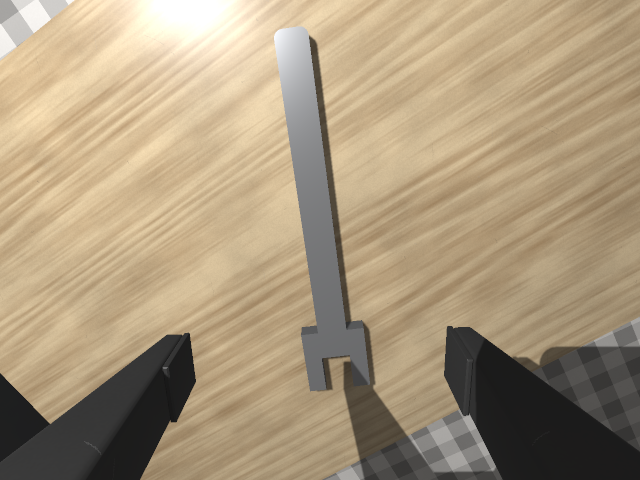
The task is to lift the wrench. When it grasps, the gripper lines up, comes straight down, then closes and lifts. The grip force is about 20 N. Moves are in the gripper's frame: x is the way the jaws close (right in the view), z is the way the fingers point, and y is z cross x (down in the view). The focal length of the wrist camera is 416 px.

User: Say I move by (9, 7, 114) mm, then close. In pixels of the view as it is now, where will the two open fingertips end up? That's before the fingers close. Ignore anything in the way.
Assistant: (269, 258) and (404, 255)

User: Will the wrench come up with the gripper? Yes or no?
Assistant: No

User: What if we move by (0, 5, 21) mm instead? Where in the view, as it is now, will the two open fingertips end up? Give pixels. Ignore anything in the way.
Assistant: (212, 337) and (427, 332)

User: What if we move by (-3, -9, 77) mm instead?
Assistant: (232, 252) and (393, 248)

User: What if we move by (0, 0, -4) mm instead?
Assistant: (189, 363) and (448, 357)

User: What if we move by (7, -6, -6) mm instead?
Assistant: (208, 349) and (478, 342)
